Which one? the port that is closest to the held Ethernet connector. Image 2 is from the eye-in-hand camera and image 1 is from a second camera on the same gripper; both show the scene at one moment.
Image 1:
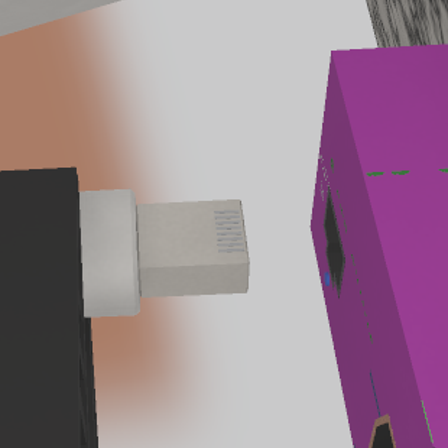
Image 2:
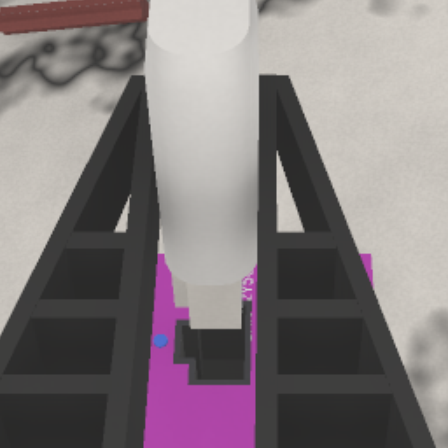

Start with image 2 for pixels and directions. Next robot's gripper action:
It's lined up and straight, so guide it straight in.
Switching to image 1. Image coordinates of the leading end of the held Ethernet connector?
(244, 245)
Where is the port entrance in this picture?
(333, 241)
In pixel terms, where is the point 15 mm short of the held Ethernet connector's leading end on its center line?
(137, 250)
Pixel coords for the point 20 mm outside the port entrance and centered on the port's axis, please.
(190, 248)
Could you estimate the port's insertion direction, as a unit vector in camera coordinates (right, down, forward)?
[1.00, -0.05, -0.05]
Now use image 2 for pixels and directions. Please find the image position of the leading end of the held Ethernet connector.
(217, 292)
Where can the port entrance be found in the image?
(220, 341)
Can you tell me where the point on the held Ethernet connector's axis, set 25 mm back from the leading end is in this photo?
(210, 174)
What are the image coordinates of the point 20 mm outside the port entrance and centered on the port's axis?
(215, 259)
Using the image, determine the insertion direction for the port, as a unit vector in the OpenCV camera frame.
[0.00, 0.70, 0.72]
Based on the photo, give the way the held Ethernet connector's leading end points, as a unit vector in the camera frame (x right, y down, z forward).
[0.00, 0.70, 0.72]
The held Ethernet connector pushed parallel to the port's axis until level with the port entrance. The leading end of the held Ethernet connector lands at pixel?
(220, 341)
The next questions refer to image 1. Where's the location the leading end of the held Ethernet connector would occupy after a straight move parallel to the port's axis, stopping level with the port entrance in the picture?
(333, 241)
